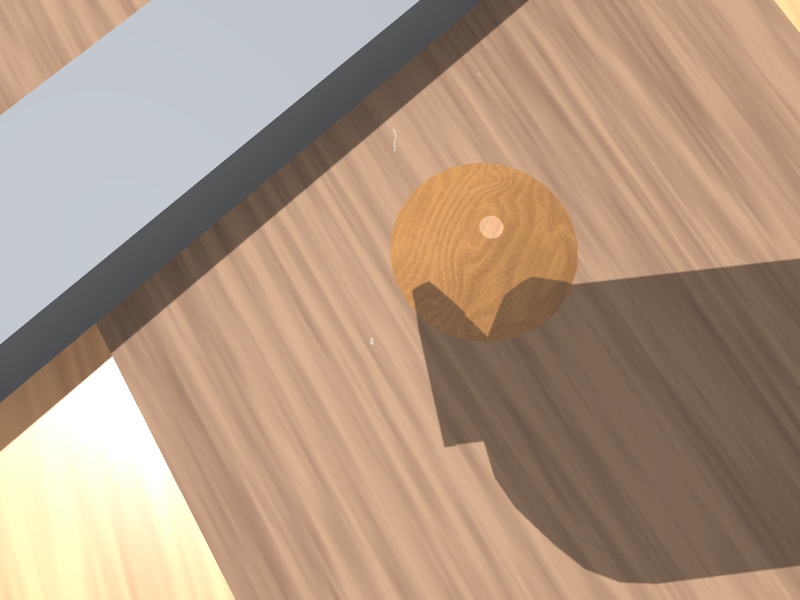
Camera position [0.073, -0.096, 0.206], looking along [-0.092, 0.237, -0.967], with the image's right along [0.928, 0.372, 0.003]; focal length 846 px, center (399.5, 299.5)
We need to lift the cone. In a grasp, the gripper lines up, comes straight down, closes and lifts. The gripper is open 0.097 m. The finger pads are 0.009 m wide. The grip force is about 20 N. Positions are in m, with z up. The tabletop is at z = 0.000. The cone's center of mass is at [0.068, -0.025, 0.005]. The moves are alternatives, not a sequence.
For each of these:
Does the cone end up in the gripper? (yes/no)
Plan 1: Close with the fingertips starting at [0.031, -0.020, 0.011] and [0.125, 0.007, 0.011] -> no
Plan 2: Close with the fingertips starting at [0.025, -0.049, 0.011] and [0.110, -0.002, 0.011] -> no
